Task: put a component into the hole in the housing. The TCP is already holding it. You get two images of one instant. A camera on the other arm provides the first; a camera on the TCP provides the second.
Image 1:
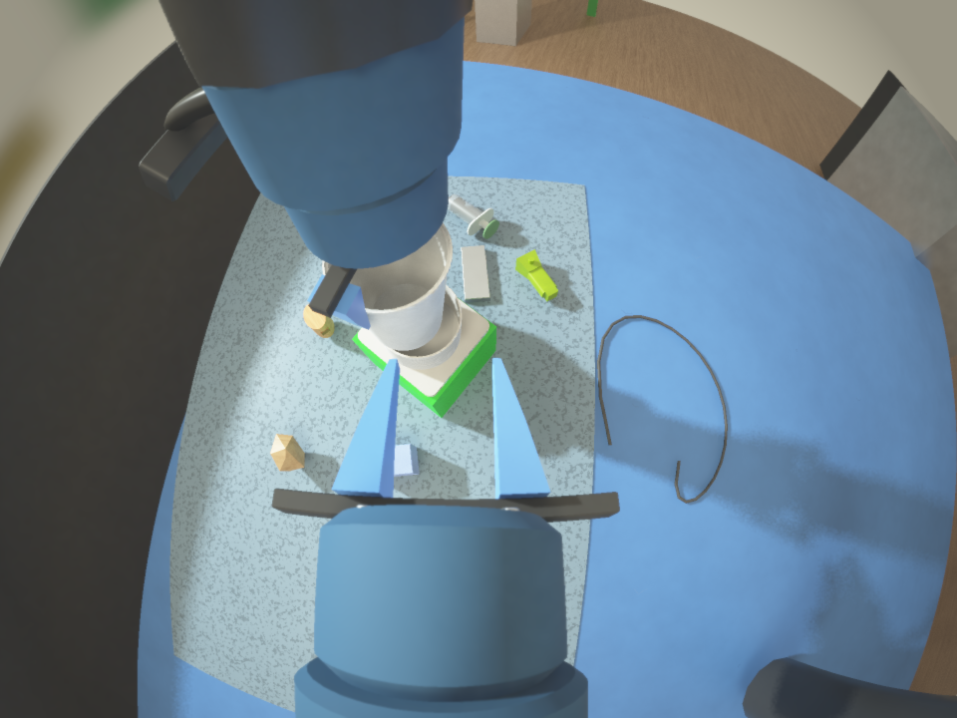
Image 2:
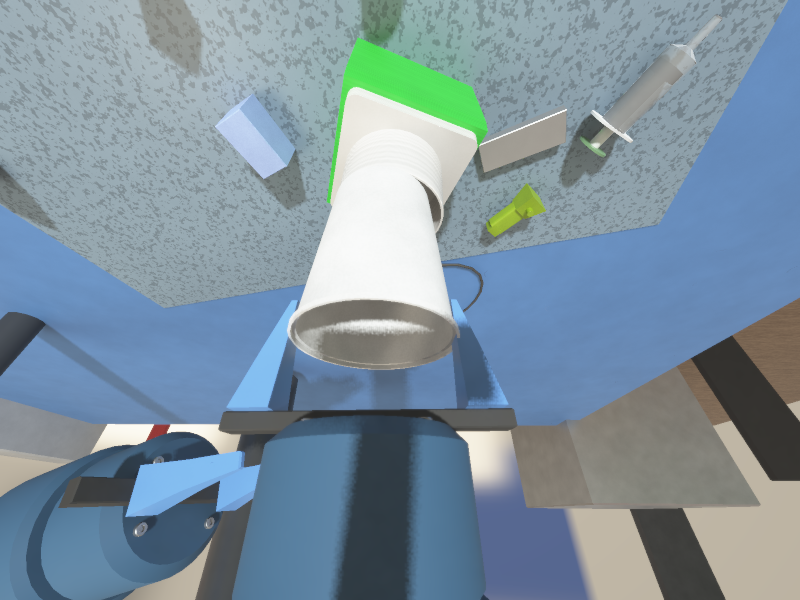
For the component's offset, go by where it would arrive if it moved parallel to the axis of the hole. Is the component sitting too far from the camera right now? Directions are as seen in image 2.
No
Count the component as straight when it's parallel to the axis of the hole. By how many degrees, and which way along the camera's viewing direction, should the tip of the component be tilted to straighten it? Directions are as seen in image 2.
2° toward the camera
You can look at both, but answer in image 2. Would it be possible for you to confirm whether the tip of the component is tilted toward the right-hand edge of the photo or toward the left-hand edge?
It is tilted toward the left-hand edge.
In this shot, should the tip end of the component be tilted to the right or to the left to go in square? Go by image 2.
It should be tilted to the right.
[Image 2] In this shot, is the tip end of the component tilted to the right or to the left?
It's tilted to the left.
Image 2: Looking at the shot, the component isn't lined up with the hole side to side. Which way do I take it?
Right
